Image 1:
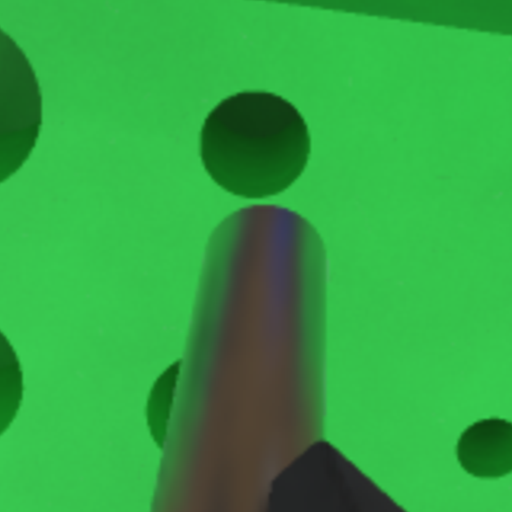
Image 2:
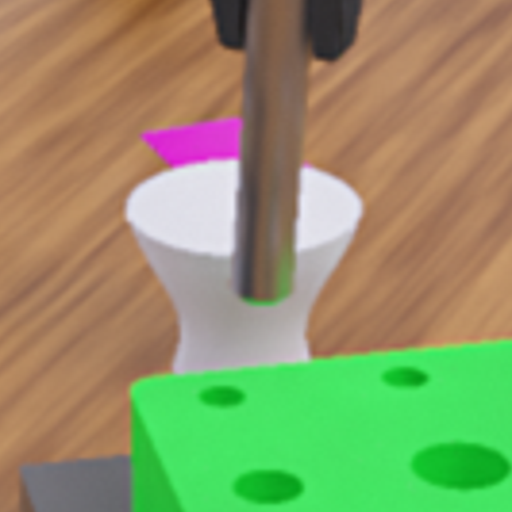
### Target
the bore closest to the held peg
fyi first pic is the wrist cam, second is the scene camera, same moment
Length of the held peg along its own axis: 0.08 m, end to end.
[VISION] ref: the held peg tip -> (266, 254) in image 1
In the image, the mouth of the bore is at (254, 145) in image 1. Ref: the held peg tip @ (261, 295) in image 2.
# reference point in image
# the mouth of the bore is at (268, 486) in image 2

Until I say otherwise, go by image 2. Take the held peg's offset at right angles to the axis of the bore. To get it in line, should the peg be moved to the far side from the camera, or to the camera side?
To the camera side, 1.1 mm.

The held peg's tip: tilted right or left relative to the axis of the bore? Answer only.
Left

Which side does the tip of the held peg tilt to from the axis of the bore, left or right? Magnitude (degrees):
Left, 3 degrees

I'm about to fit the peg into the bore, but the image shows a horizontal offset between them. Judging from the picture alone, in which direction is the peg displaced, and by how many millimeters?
Left, 1.8 mm.

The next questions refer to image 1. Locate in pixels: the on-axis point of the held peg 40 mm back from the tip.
(244, 453)

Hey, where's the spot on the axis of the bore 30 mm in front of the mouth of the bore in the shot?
(251, 220)

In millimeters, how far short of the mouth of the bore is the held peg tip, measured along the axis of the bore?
44.1 mm

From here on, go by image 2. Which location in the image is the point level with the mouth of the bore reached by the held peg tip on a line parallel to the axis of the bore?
(259, 484)

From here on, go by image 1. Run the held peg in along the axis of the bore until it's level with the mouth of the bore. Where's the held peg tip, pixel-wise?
(267, 136)

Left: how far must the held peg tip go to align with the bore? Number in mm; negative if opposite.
+1.7
